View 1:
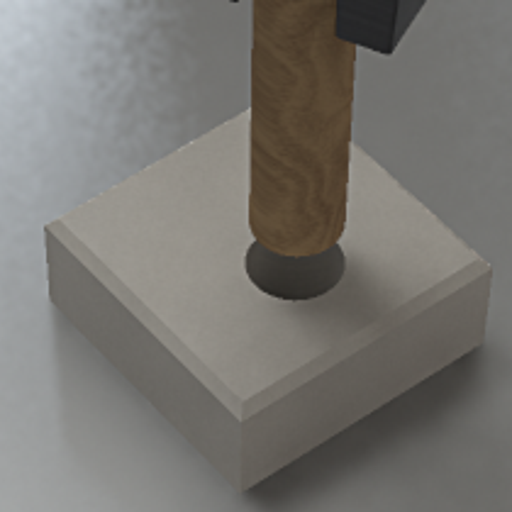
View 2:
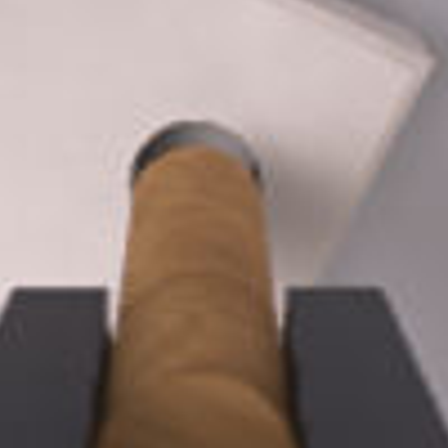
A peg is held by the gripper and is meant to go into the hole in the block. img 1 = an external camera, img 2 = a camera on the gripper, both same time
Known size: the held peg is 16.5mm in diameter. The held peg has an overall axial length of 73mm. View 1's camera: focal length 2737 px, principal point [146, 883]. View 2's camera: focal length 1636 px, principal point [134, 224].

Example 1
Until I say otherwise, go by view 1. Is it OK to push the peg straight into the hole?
Yes. It's lined up and straight, so guide it straight in.
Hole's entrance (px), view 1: [295, 262]
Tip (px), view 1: [297, 220]
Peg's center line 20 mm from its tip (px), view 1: [300, 133]
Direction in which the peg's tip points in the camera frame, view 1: [0.02, 0.50, 0.87]
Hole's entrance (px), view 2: [195, 184]
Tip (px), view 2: [196, 210]
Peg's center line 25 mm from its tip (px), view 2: [196, 276]
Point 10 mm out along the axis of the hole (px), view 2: [195, 206]
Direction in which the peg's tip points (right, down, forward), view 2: [0.04, -0.30, 0.95]
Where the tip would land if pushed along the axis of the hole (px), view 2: [196, 186]
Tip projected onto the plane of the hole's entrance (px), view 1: [295, 263]
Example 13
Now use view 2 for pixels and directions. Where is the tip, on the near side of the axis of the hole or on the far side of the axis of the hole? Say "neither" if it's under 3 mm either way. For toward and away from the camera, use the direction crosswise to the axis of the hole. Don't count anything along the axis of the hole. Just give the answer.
neither
